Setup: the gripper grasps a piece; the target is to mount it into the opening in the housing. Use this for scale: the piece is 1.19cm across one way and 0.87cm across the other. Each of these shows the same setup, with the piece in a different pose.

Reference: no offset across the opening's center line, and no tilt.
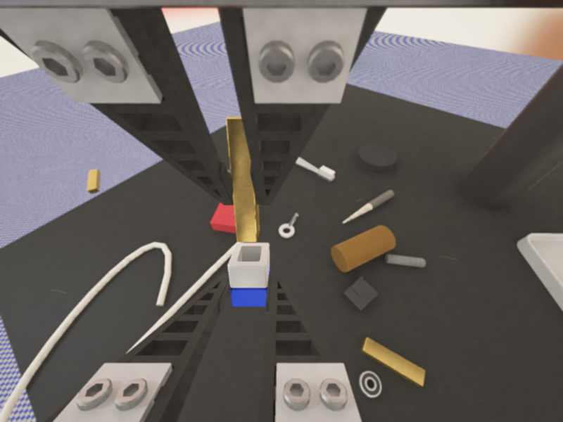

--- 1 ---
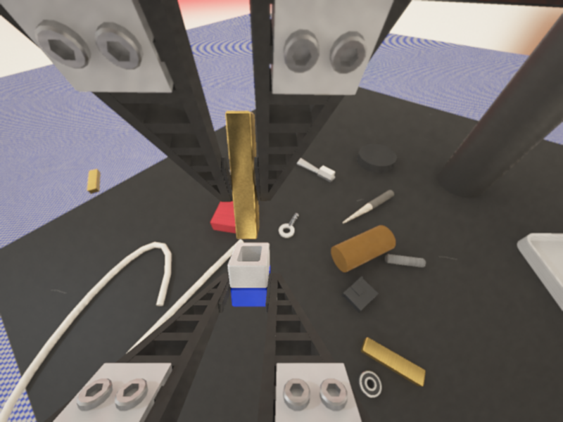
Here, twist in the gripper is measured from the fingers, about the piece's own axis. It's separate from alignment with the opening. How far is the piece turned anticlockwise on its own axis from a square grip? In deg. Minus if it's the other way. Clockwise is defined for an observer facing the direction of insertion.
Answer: -5
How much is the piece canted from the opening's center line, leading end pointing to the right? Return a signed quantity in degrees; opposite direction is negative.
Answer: 0
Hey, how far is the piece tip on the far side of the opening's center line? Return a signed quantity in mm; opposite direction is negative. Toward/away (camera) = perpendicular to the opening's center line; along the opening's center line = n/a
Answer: -0.2
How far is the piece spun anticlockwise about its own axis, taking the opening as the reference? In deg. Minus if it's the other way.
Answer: 0

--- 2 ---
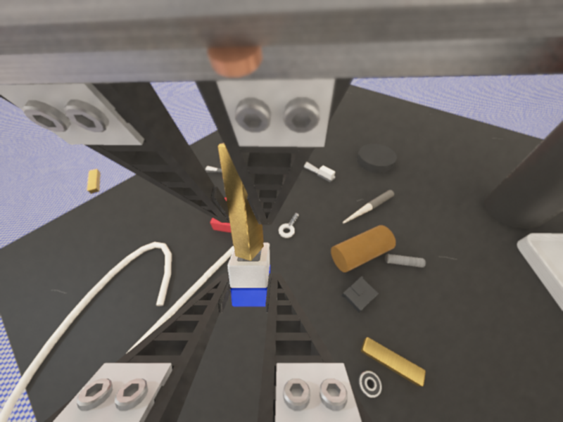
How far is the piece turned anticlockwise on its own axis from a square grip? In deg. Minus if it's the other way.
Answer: -19
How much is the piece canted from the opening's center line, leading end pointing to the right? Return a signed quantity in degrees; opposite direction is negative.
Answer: 2
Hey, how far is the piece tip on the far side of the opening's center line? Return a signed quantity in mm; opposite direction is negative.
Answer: -0.1
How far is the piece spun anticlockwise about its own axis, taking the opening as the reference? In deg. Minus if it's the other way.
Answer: -25

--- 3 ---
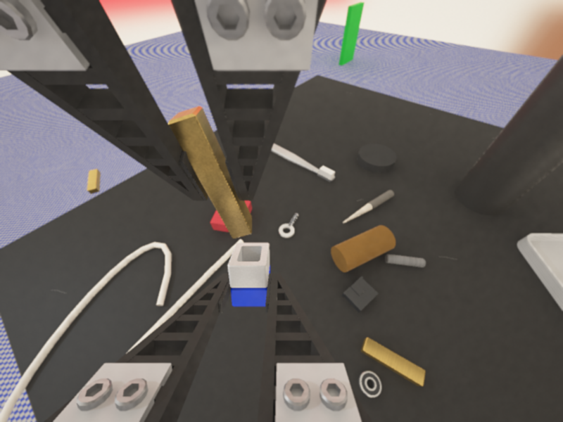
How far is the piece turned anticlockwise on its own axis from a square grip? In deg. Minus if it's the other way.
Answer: 7
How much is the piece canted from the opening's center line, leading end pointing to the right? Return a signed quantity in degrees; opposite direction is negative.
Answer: 17
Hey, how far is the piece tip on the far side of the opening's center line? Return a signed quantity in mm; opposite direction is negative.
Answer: 0.5
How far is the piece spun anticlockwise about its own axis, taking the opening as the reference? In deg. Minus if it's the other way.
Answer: 5

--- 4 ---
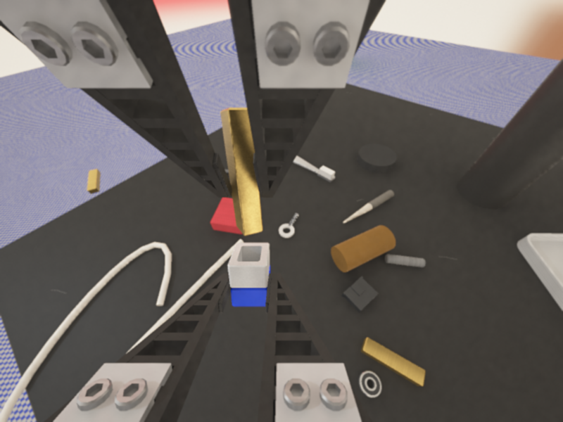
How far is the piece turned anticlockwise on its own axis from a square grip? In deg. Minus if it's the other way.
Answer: 28
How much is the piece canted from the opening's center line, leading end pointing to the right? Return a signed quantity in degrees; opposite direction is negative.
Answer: 3
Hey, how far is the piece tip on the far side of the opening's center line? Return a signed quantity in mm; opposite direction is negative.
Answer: 1.6
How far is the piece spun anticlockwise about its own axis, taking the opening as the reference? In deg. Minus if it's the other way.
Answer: 28

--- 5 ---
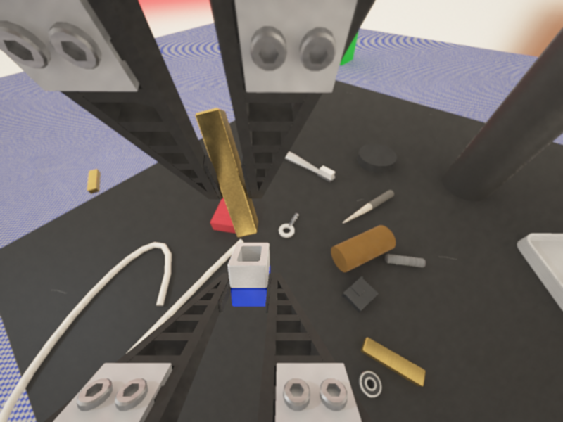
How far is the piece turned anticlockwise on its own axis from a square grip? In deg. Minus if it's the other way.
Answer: 0
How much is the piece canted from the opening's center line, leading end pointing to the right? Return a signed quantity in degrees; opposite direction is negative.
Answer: 13
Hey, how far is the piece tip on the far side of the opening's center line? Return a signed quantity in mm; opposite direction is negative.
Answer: 0.3
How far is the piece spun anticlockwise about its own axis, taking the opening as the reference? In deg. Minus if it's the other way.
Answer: 3

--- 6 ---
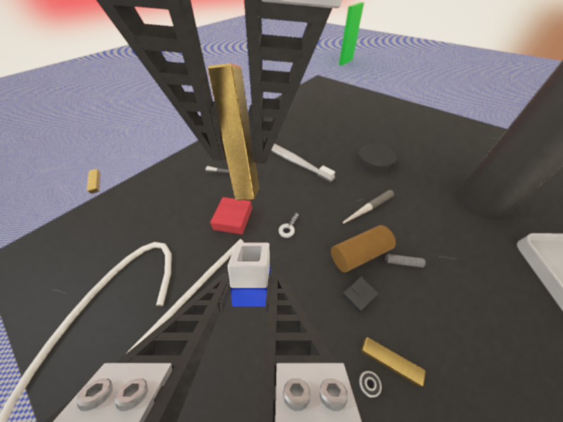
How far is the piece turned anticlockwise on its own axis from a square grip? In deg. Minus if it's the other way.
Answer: -5
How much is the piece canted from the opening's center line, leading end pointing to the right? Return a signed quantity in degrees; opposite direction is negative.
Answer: 6
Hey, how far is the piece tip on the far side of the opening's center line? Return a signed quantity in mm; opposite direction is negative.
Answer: 8.9
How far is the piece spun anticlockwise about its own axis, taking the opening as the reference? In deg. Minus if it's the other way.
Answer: -6

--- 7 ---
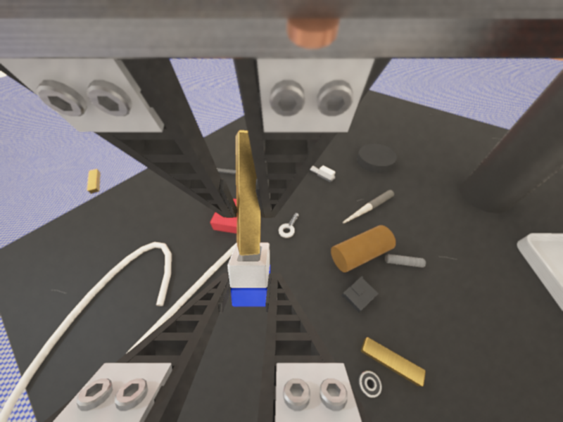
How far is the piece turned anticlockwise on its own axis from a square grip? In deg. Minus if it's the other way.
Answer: 16
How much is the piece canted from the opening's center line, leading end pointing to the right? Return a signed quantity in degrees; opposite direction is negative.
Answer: -4
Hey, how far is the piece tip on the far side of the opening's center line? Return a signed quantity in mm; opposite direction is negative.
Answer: -4.1
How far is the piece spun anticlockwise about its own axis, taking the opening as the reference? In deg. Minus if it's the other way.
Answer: 16
